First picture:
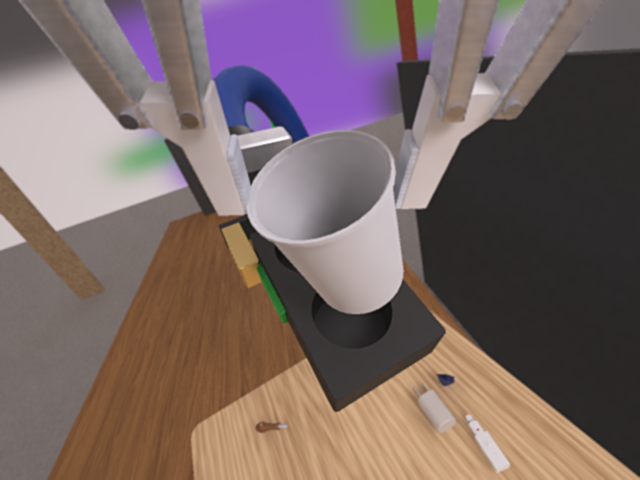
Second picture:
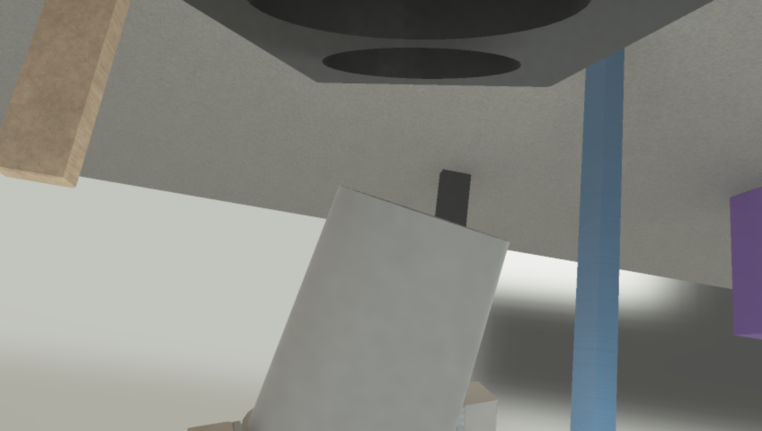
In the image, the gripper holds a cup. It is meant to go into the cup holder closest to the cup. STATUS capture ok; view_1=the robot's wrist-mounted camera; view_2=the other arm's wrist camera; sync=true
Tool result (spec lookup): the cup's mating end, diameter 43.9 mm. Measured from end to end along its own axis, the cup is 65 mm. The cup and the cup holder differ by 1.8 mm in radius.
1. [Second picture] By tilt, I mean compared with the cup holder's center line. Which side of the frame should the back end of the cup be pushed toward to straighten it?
Right
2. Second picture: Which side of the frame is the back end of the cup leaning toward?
Left
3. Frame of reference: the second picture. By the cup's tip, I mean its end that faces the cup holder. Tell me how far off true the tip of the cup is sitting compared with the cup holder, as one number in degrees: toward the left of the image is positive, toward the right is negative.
-16°
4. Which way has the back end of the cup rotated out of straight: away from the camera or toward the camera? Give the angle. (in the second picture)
Toward the camera, 6°
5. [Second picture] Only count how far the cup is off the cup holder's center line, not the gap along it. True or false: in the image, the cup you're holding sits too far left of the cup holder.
False
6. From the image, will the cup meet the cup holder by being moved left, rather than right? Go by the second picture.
Yes
